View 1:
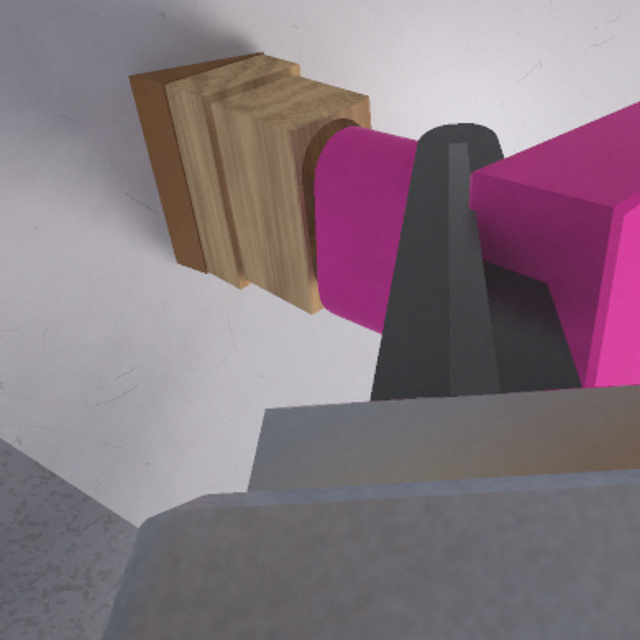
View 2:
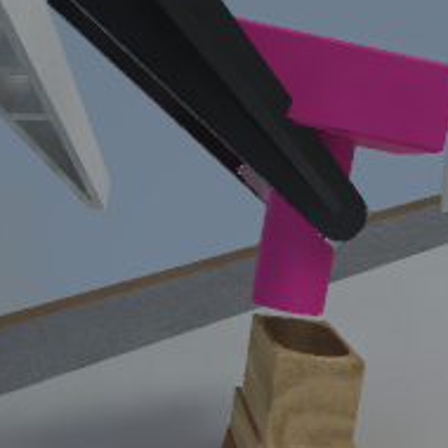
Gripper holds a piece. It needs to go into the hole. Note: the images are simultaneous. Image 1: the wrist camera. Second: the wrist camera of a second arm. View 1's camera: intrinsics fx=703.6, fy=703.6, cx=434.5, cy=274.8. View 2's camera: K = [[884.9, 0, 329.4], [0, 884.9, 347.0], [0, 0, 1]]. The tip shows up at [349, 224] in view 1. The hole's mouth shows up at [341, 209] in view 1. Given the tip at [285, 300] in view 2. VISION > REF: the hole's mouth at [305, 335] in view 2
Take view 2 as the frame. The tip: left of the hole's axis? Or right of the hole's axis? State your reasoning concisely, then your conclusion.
Tip at [285, 300], hole at [305, 335]
Gap along the axis ≈ 9.1 mm
Pushed straight in, it lands at [281, 331]
Its miss has a component of 24.6 px left
Scale that way ≈ 3.52 px/mm
Offset = 24.6 / 3.52 = 7.0 mm
So: left

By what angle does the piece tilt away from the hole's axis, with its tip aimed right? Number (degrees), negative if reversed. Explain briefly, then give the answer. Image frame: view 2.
Tip at [285, 300]
50 mm back along its center line: [319, 121]
If it were straight, that would be at [312, 119]
The difference has a component of 7.1 px right
At about 3.71 px/mm, that's 7.1 / 3.71 = 1.9 mm
Its rear end leans asin(1.9 / 50) = 2° that way, so its tip points left
So: -2

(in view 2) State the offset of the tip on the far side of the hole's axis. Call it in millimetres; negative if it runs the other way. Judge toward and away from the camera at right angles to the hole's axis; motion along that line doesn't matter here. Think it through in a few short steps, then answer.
View 2: tip at [285, 300], hole at [305, 335]
View 1: tip at [349, 224], hole at [341, 209]
Let g be the gap along the axis, d the offset away from view 2's camera, and s the offset to the right in view 2
s ≈ -7.0 mm
In view 2 it looks 9.1 mm out along the axis: 0.97 g + 0.23 d = 9.1
In view 1 it looks 2.2 mm across the axis (down is positive): -0.9 d - 0.44 s = 2.2
Solving: g = 9.1 mm, d = 1.0 mm
So: +1.0

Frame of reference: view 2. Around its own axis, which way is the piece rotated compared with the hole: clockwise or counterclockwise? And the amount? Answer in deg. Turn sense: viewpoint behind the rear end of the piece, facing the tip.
clockwise, 8°

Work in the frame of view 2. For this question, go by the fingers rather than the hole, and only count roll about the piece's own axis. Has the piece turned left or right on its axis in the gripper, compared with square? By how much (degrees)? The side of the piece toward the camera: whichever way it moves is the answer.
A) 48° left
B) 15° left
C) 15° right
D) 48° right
B

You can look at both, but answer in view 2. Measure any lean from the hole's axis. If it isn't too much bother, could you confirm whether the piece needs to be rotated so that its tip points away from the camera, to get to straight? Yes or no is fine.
Yes

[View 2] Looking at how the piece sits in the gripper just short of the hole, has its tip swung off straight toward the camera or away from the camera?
Its tip has swung 3° toward the camera.
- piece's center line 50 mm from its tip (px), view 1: [564, 296]
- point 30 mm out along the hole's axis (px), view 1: [446, 253]
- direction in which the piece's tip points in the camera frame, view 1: [-0.81, -0.29, 0.51]
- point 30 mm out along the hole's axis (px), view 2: [321, 231]
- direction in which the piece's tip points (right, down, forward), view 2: [-0.19, 0.96, 0.19]
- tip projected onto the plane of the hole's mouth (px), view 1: [318, 211]
